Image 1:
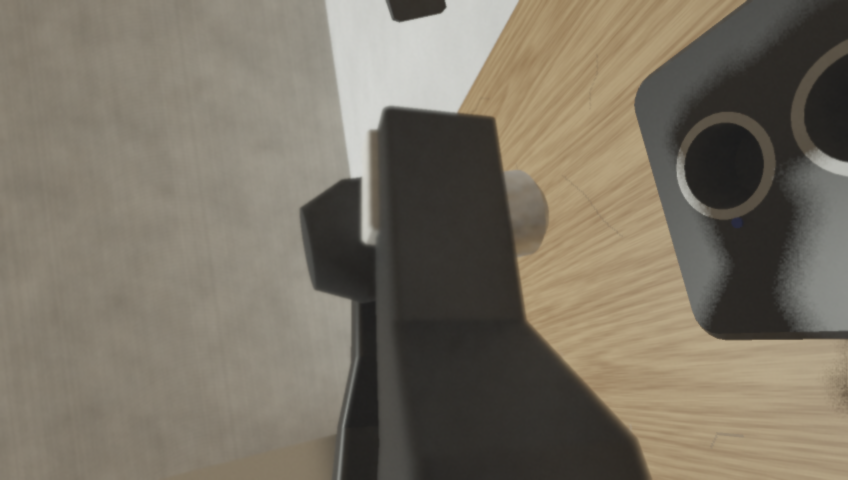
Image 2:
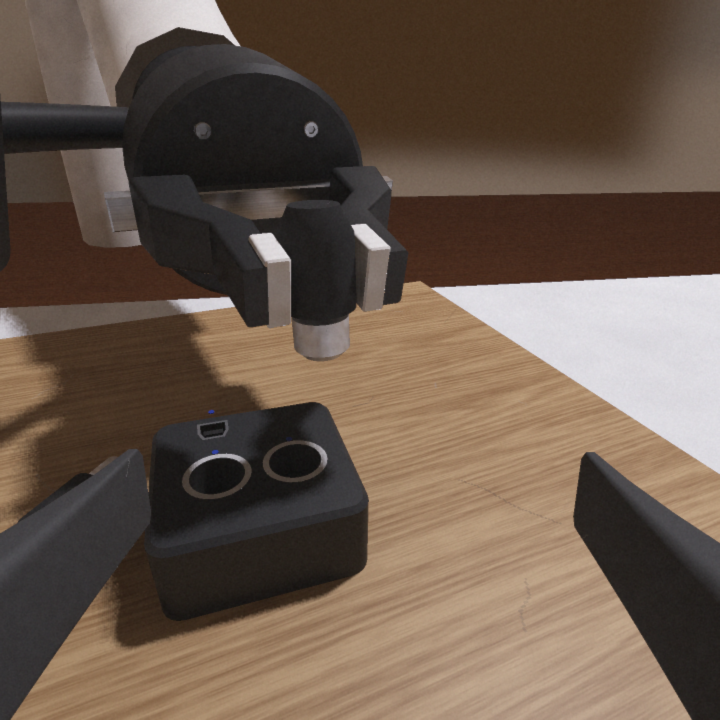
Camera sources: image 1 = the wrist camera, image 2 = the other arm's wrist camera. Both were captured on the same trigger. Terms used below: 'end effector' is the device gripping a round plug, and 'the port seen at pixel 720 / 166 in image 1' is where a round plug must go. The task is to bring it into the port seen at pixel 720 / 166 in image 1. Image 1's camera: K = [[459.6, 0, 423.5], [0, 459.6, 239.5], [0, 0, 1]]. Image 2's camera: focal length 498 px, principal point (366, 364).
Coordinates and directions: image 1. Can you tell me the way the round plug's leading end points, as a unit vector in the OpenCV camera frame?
[0.93, -0.16, 0.32]
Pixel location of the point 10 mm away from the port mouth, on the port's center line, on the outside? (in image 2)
(293, 434)
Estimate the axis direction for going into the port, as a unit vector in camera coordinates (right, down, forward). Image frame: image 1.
[0.95, -0.13, 0.30]
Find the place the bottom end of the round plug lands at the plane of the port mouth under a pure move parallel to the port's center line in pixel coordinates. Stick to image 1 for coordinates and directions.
(680, 191)
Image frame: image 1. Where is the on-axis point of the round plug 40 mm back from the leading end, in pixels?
(313, 247)
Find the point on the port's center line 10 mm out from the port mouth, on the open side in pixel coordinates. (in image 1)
(679, 171)
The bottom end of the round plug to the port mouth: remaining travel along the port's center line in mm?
35.5 mm
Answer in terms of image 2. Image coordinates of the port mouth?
(295, 460)
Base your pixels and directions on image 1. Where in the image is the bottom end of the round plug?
(531, 211)
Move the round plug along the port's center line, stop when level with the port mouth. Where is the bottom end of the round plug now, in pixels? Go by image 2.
(325, 451)
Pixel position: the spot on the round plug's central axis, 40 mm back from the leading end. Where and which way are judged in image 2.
(313, 208)
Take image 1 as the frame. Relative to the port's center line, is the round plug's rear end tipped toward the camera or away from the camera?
Toward
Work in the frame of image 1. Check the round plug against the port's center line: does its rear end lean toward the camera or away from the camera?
Toward
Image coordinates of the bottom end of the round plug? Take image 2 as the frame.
(322, 352)
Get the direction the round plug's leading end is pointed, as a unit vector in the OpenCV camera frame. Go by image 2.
[0.02, 0.89, 0.46]
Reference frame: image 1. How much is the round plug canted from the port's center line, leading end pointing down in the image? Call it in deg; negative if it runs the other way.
-2
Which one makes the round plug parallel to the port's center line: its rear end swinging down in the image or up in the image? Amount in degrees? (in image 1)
Up, 2°
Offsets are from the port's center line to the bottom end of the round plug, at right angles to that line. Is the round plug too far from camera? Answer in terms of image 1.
Yes
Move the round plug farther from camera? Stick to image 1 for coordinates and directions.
No
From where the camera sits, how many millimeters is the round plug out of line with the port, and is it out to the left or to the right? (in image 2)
9.7 mm, to the right
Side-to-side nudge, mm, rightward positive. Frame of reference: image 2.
-9.7 mm
